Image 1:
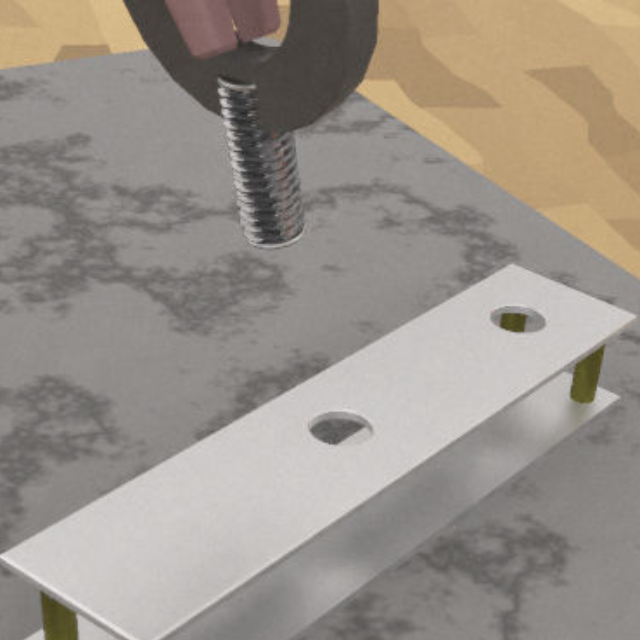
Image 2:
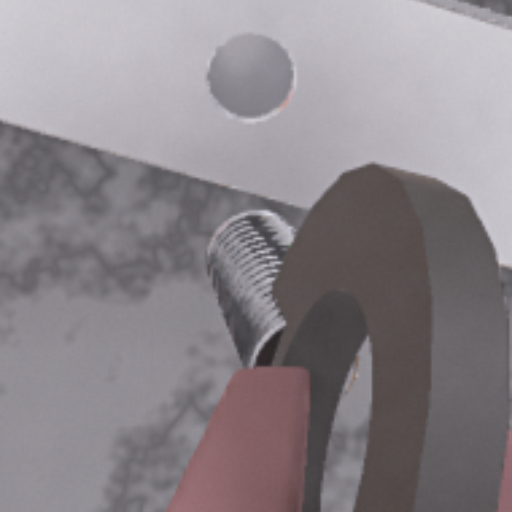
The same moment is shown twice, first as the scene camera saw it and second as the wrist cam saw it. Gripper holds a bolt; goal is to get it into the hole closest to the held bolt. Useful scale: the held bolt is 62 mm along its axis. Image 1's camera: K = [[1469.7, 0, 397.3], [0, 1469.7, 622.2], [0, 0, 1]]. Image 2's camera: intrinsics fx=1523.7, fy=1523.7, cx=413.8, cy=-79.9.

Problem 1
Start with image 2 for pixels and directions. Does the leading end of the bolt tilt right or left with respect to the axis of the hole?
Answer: left
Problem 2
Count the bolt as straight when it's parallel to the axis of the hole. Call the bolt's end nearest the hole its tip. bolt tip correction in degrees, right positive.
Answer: 8
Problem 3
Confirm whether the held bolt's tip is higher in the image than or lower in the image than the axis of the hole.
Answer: lower
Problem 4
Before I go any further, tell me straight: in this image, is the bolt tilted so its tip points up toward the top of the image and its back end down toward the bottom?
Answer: Yes
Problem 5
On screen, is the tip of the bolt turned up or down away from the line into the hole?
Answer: up
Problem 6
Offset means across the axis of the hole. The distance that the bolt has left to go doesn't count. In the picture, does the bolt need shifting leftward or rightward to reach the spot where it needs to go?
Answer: It needs shifting rightward.
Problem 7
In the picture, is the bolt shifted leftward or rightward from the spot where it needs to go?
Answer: It's shifted leftward.
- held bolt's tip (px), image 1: [275, 233]
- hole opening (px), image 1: [341, 427]
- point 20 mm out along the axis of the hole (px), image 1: [348, 317]
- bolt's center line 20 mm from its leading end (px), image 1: [256, 109]
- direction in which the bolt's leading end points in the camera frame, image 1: [0.07, 0.69, 0.72]
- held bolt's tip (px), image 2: [252, 253]
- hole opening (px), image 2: [251, 77]
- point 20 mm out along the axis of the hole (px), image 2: [256, 108]
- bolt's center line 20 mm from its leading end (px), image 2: [291, 339]
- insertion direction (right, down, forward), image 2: [-0.14, -0.07, 0.99]
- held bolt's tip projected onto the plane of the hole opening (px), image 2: [245, 183]
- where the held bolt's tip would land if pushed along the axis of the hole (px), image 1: [269, 405]
